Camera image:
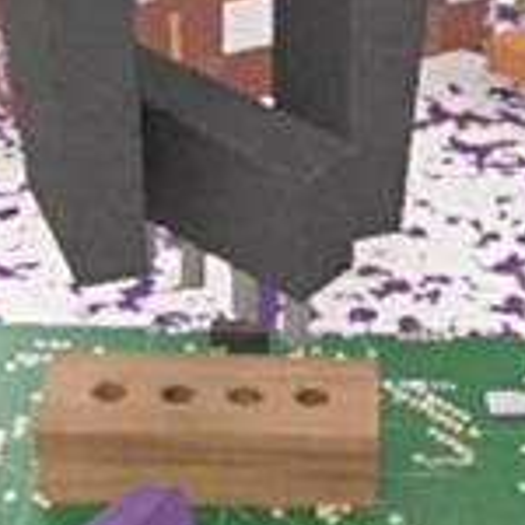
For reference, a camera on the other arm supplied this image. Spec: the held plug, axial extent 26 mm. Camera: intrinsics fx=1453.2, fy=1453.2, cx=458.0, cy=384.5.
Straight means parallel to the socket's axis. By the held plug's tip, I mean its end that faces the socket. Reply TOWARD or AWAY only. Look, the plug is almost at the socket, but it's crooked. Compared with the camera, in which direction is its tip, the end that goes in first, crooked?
AWAY
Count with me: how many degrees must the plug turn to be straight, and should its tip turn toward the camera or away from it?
5 degrees, toward the camera.
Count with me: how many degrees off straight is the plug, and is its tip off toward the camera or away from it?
5 degrees, away from the camera.
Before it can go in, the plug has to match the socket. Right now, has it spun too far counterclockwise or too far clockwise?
clockwise
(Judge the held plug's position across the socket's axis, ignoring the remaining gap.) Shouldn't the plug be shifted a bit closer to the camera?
Yes
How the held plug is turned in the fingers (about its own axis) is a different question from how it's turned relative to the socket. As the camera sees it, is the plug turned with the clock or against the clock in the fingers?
against
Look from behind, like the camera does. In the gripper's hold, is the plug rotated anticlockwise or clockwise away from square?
It's rotated anticlockwise by 29 degrees.
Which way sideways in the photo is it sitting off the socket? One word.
right
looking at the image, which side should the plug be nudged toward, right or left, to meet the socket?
left
